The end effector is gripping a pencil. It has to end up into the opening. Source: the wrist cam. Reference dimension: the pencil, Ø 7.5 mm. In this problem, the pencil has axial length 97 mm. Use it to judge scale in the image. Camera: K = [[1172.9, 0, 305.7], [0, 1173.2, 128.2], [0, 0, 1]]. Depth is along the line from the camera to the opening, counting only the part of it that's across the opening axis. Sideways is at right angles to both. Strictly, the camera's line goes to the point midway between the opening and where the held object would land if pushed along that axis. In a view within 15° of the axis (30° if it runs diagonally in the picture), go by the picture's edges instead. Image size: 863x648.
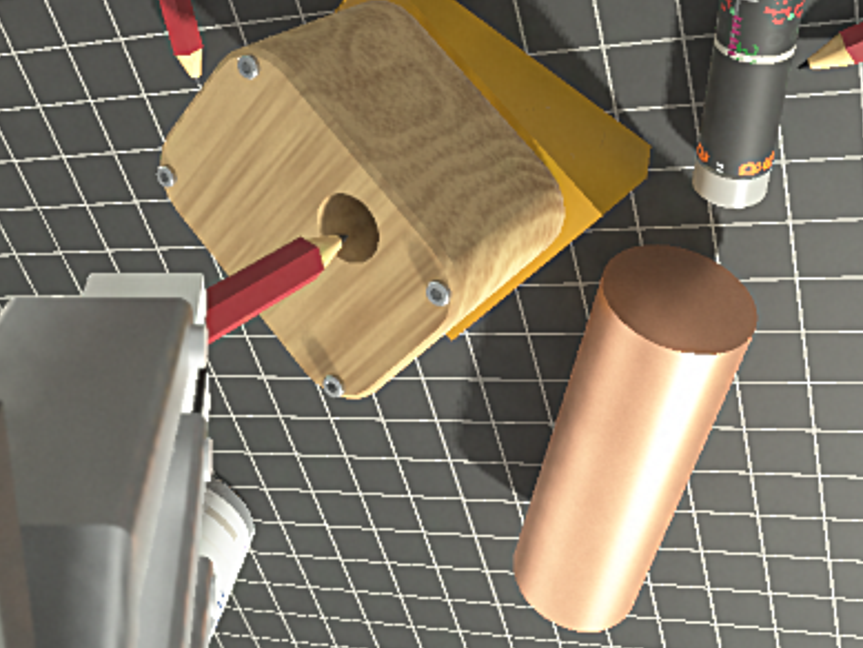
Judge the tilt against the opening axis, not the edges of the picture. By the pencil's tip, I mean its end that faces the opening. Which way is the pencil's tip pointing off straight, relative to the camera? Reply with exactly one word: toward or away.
toward
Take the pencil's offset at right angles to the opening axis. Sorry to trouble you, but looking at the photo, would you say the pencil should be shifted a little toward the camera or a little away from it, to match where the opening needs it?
away
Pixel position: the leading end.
[346, 235]
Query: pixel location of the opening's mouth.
[347, 228]
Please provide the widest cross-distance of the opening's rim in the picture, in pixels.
75
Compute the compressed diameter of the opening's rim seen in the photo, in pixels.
55
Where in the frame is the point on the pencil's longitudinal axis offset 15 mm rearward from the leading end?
[283, 272]
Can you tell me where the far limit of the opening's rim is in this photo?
[324, 243]
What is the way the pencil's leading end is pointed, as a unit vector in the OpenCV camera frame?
[0.67, -0.31, 0.68]
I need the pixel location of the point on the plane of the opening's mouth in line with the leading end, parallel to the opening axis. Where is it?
[368, 221]
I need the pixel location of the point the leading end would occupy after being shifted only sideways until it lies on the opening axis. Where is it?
[325, 242]
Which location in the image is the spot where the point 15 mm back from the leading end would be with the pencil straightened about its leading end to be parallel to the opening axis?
[290, 270]
